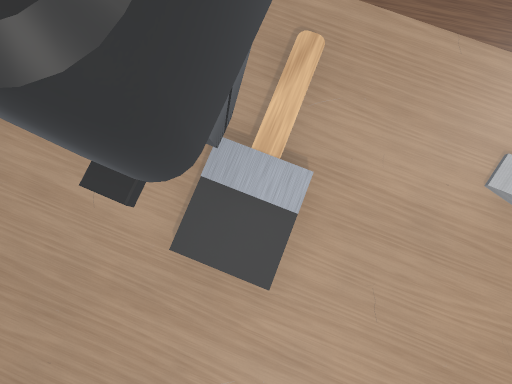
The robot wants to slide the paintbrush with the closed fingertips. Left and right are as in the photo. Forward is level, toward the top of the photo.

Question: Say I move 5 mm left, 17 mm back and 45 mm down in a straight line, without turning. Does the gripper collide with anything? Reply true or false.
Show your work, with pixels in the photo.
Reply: Path of the gripper's tip: (217, 130) to (218, 178)
Height above the table: 29 mm to -16 mm
After 18 mm, a finger hits the paintbrush at (223, 152).
Answer: true
